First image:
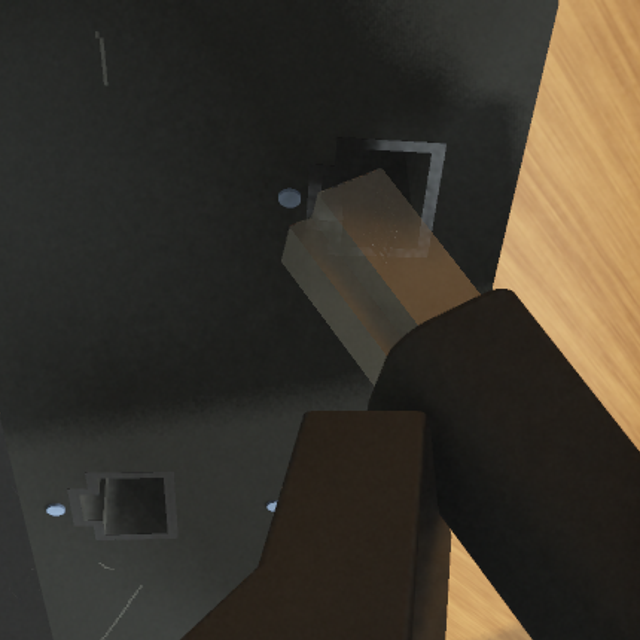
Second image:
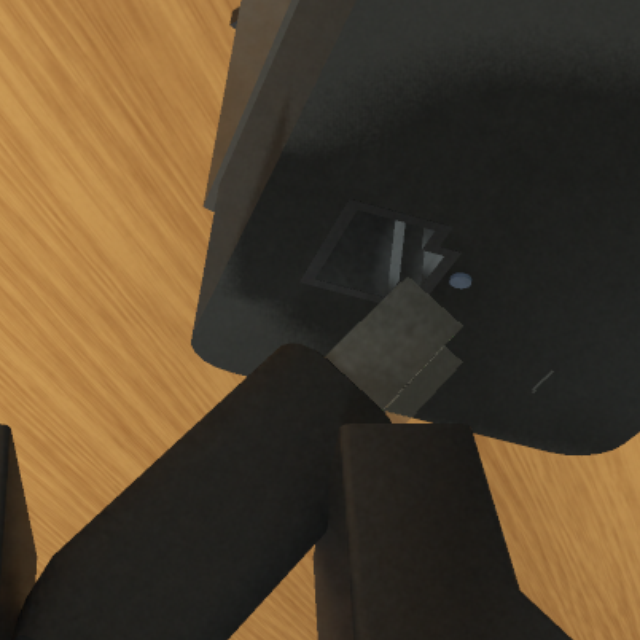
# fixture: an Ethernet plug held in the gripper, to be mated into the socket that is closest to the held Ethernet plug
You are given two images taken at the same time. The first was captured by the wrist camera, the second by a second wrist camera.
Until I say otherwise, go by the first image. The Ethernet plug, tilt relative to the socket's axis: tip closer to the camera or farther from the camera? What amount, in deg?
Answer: Closer, 16 degrees

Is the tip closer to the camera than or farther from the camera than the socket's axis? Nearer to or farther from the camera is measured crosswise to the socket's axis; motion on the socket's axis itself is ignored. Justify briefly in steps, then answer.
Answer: The first image: tip at (336, 220), socket at (384, 200)
The second image: tip at (406, 334), socket at (372, 255)
Let g be the gap along the axis, d the offset away from the first image's camera, and s the offset to the right in the first image
s ≈ -4.4 mm
In the first image it looks 1.4 mm out along the axis: 0.7 g + 0.72 d + 0.02 s = 1.4
In the second image it looks 6.9 mm out along the axis: 0.83 g - 0.55 d - 0.08 s = 6.9
Solving: g = 5.6 mm, d = -3.4 mm
Answer: Closer

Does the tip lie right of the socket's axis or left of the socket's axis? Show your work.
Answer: Tip at (336, 220), socket at (384, 200)
Gap along the axis ≈ 5.6 mm
Pushed straight in, it lands at (333, 176)
Its miss has a component of 49.0 px left
Scale that way ≈ 11.05 px/mm
Offset = 49.0 / 11.05 = 4.4 mm
Answer: Left

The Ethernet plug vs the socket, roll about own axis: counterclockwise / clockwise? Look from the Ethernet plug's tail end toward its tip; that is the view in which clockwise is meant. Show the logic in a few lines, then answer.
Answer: Across its tip, its midline runs from (294, 237) to (377, 204)
Matched to the socket, that would run from (294, 239) to (377, 202)
So it's rolled about 4° clockwise
Answer: Clockwise

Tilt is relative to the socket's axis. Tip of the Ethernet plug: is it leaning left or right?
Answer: Left.

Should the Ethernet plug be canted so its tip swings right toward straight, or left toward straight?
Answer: Right
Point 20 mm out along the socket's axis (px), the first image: (402, 368)
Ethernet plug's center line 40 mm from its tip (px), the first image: (613, 582)
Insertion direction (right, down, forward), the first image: [-0.16, -0.81, 0.56]
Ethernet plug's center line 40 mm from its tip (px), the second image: (139, 603)
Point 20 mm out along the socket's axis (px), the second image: (349, 450)
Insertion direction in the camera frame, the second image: [0.16, -0.90, 0.41]
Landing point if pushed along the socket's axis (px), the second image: (411, 283)
